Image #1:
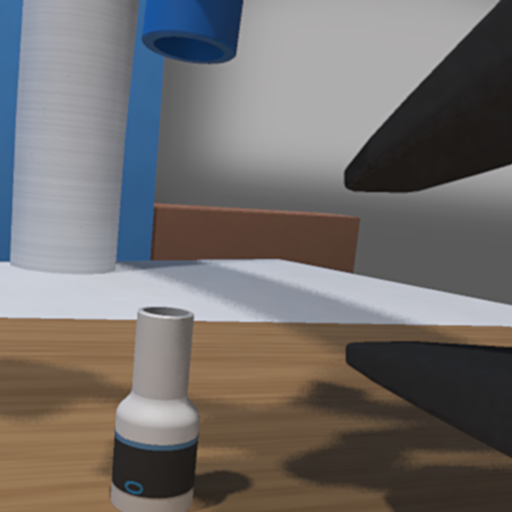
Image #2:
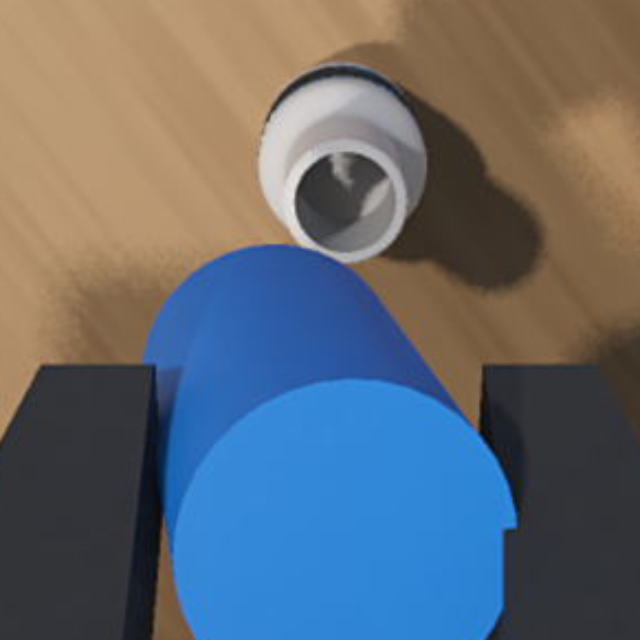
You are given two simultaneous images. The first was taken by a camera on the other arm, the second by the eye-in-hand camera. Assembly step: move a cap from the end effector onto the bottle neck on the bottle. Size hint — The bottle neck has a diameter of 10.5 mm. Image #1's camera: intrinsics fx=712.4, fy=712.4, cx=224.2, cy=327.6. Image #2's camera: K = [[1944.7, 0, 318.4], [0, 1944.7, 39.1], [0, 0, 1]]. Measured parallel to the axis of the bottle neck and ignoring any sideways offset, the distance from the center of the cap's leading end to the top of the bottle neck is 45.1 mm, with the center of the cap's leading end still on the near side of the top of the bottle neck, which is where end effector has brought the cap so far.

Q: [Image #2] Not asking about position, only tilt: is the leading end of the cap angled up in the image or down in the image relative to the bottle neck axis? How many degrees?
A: 0°

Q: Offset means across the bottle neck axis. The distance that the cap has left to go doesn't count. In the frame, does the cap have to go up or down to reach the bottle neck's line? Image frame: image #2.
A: It has to go up in the frame.

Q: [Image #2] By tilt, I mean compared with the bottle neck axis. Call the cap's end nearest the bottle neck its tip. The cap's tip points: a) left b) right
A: a

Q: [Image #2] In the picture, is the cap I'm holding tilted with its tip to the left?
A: Yes

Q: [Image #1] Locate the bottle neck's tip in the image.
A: [166, 311]

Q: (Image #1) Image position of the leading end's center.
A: [188, 49]

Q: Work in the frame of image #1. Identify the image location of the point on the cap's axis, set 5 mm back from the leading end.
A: [192, 18]

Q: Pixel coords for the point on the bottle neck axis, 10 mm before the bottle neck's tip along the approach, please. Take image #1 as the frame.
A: [170, 257]

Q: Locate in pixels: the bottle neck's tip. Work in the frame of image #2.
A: [345, 202]

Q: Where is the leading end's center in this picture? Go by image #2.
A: [271, 370]

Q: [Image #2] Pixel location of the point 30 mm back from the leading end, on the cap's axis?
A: [344, 543]

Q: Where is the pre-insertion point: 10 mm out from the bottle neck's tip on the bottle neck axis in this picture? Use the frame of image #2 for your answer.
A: [346, 224]

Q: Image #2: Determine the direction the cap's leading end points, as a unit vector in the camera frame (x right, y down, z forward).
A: [-0.14, -0.10, 0.99]

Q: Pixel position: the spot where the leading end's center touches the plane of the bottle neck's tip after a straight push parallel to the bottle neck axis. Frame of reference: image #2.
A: [285, 230]

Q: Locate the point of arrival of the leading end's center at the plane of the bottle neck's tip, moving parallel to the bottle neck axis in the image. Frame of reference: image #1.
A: [168, 317]

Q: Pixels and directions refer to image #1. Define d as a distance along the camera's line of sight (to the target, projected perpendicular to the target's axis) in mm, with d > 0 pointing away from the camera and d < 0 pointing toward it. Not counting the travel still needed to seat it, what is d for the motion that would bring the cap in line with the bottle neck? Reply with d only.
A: 6

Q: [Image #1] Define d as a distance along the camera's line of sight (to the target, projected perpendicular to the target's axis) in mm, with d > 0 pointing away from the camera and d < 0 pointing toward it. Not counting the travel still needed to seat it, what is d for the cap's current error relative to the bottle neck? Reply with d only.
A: -6

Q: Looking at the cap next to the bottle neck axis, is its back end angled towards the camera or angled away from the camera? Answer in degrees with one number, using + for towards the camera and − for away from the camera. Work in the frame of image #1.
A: -7
